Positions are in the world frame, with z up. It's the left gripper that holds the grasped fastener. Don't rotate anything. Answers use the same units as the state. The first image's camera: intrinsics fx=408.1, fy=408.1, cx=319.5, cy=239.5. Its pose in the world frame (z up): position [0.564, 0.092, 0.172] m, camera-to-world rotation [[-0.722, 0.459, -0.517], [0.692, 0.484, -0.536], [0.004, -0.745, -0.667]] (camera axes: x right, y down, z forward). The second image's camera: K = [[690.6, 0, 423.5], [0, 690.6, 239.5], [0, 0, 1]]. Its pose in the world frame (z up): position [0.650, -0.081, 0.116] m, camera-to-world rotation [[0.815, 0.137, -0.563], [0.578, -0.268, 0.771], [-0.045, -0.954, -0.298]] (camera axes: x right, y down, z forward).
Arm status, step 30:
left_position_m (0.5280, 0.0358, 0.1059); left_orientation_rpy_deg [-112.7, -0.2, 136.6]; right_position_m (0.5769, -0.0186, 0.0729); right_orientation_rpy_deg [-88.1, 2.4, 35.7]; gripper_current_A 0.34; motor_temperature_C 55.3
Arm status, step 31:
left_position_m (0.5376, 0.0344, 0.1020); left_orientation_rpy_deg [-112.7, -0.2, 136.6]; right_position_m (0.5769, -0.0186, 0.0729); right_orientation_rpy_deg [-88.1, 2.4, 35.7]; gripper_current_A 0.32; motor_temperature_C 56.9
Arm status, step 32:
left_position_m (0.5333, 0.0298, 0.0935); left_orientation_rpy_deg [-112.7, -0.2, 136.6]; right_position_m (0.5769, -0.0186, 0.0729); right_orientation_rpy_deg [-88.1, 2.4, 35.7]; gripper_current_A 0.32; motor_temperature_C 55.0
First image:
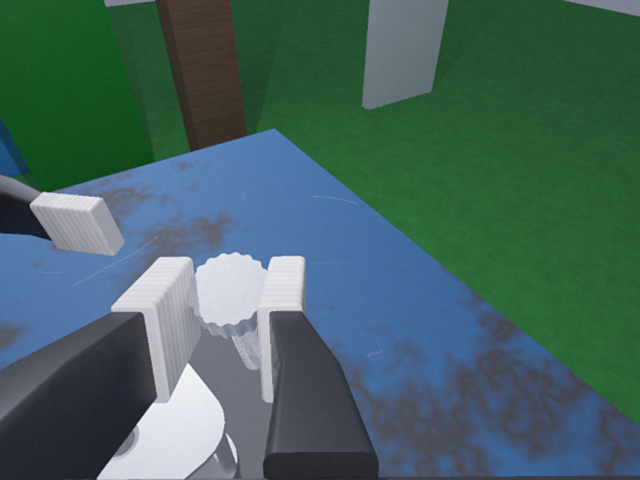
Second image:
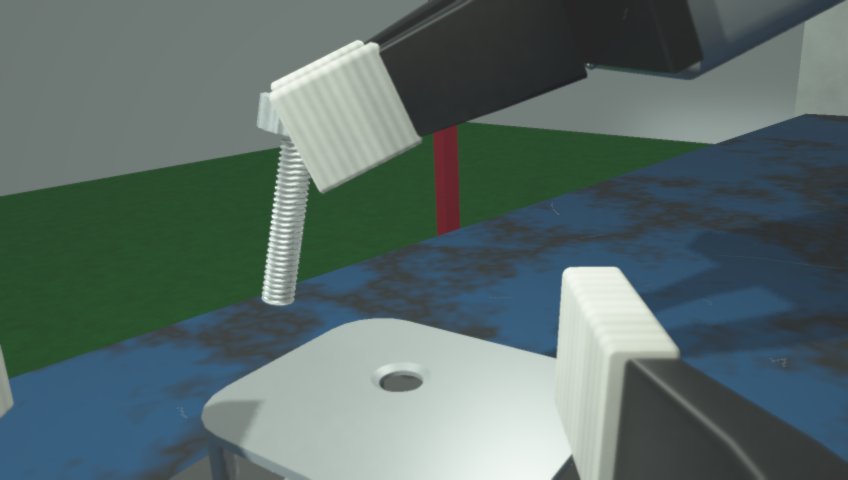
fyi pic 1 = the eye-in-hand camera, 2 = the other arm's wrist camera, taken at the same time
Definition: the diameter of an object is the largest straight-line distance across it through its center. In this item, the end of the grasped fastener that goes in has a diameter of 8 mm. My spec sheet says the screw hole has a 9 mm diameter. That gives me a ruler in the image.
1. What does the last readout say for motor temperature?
55.0 C
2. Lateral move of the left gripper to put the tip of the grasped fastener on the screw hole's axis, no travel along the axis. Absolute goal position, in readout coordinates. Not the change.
(0.5774, 0.0211, 0.0935)
